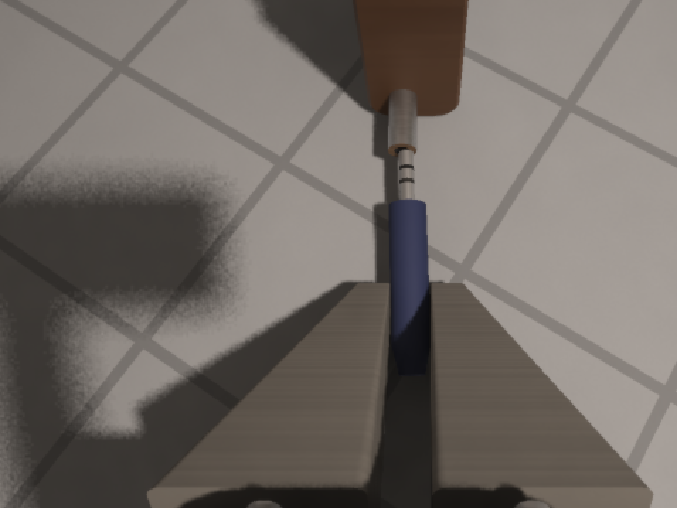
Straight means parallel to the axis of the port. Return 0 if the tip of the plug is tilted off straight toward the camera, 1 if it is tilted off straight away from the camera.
0
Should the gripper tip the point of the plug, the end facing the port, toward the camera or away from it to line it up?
Away from it
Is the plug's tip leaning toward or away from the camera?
It's leaning toward the camera.
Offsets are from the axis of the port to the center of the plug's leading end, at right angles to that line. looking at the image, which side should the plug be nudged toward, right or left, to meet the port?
left
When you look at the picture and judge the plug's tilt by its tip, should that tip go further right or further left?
The tip should go further right.
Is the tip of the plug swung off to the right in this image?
No.
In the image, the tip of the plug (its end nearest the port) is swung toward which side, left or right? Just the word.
left
